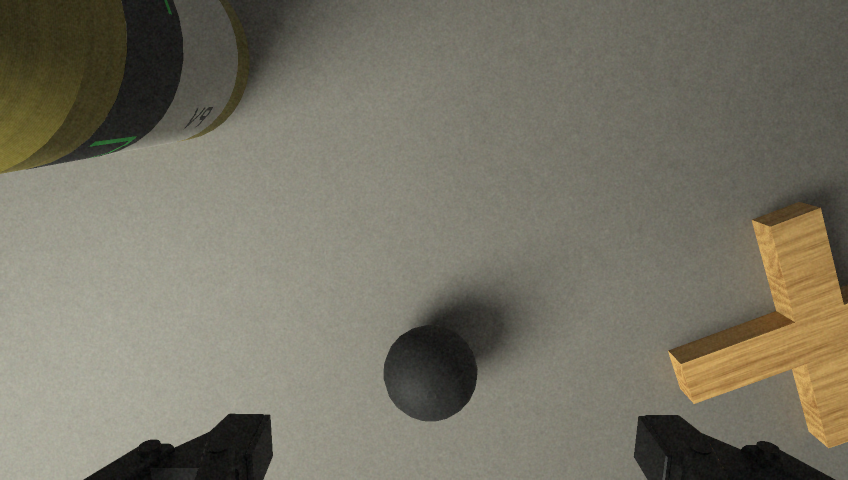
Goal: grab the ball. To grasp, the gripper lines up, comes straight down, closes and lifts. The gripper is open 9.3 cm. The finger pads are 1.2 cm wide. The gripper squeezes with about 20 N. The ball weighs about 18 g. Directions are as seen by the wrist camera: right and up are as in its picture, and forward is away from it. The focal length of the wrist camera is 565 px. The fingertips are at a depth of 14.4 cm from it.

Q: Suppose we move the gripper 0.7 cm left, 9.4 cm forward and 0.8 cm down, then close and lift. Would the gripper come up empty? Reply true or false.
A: false
